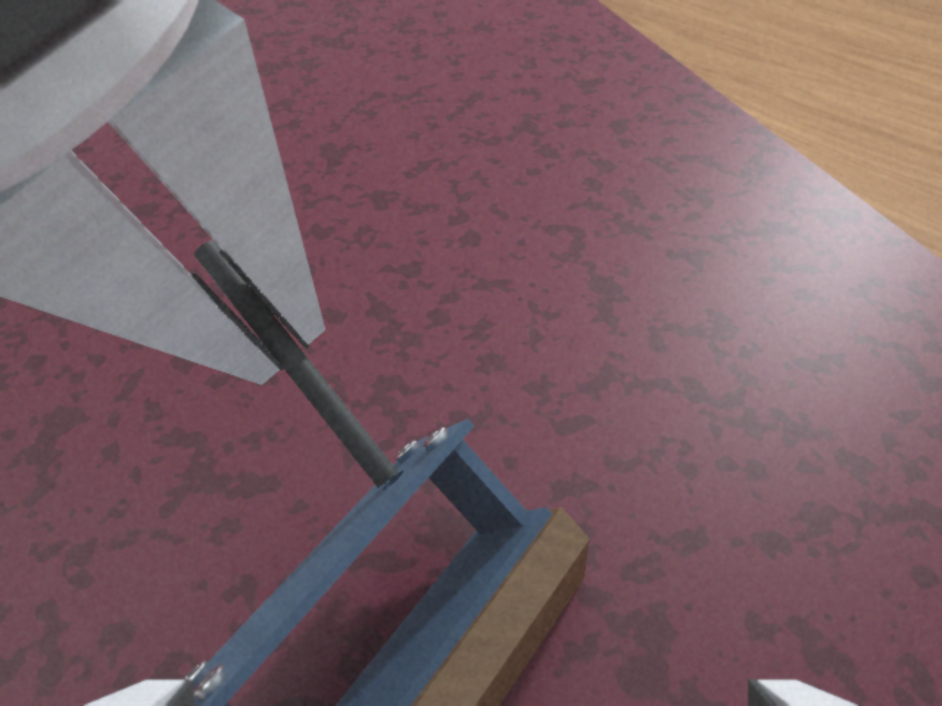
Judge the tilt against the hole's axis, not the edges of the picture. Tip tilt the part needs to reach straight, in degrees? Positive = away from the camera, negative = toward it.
+11°

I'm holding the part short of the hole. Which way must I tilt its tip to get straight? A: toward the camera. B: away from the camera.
B

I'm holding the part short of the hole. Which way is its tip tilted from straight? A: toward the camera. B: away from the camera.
A

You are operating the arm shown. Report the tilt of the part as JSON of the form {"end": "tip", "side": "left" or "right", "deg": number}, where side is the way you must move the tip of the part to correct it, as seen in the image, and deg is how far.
{"end": "tip", "side": "right", "deg": 4}

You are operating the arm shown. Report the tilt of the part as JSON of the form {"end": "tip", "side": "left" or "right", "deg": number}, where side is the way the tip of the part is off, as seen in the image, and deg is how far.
{"end": "tip", "side": "left", "deg": 4}

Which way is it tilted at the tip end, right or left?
left
